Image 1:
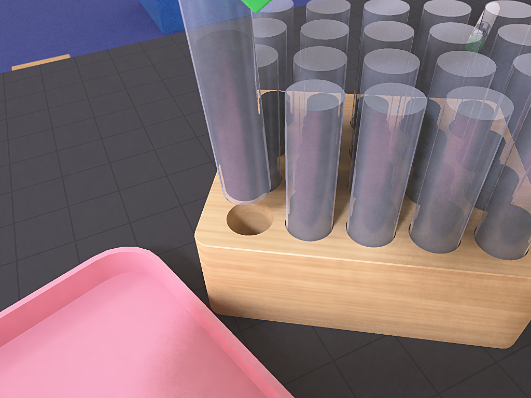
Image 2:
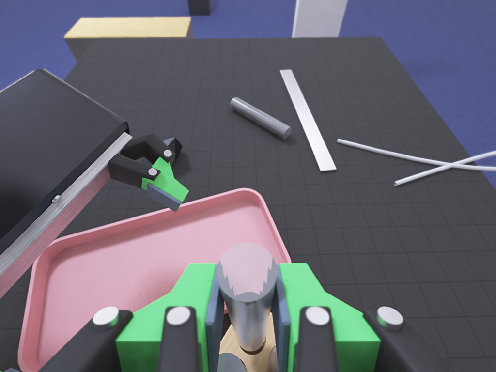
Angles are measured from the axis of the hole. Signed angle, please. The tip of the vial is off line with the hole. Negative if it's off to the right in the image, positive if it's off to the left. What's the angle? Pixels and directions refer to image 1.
-3°

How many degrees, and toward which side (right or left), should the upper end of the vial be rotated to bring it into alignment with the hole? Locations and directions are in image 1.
3° to the right

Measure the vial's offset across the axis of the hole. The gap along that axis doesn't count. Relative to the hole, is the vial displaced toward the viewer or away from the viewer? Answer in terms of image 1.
Toward the viewer

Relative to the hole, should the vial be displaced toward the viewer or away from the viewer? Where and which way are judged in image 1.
Away from the viewer

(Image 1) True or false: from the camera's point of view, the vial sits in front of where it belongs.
True

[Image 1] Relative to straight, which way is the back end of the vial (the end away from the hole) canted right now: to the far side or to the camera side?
Camera side
